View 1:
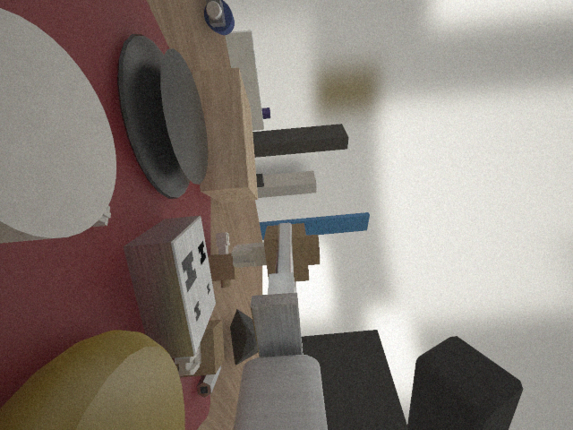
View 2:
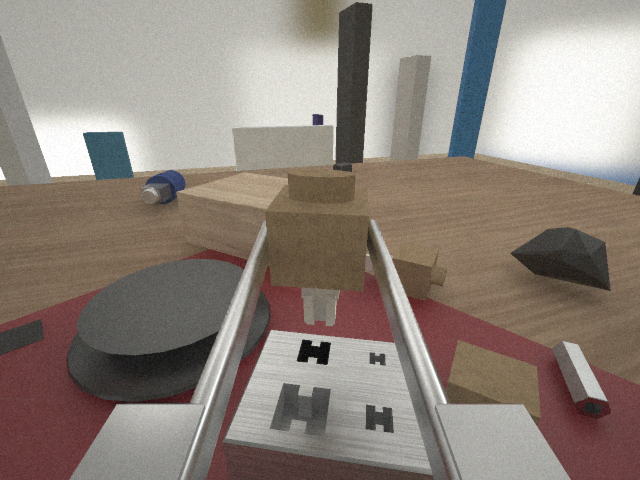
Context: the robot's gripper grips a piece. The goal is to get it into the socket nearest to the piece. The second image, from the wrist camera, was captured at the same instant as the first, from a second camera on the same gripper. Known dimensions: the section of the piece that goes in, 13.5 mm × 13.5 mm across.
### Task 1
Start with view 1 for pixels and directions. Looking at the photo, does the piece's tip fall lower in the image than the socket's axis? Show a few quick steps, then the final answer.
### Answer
Leading end at (233, 256), socket at (202, 252)
Gap along the axis ≈ 25.0 mm
Pushed straight in, it lands at (201, 259)
Its miss has a component of 6.2 px toward the bottom of the picture
Scale that way ≈ 1.28 px/mm
Offset = 6.2 / 1.28 = 4.8 mm
=> Yes

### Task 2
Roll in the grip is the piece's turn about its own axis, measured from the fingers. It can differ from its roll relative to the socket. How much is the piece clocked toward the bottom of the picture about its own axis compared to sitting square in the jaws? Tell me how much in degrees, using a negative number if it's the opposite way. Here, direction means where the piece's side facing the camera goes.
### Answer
-7

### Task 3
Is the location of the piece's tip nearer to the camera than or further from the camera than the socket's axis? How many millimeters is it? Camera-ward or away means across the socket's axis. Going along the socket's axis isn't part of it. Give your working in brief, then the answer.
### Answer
View 1: leading end at (233, 256), socket at (202, 252)
View 2: leading end at (321, 317), socket at (314, 351)
Let g be the gap along the axis, d the offset away from view 1's camera, and s the offset downward in view 1
s ≈ 4.9 mm
In view 1 it looks 23.3 mm out along the axis: 0.96 g + 0.3 d = 23.3
In view 2 it looks 3.2 mm across the axis (right is positive): 0.51 d + 0.86 s = 3.2
Solving: g = 24.9 mm, d = -2.0 mm
=> 2.0 mm nearer

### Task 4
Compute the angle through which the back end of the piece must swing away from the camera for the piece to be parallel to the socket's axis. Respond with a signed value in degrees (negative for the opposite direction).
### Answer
+2

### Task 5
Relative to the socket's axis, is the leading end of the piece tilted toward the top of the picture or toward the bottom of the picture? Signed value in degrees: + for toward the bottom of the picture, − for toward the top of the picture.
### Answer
-1
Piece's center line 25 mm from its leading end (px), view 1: (265, 253)
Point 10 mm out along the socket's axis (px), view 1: (214, 251)
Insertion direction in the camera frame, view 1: [-1.00, 0.09, 0.00]
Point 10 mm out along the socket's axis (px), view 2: (314, 336)
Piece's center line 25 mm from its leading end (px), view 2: (321, 271)
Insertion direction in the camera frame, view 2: [-0.01, 0.91, 0.42]
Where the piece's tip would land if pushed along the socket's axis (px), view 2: (320, 357)
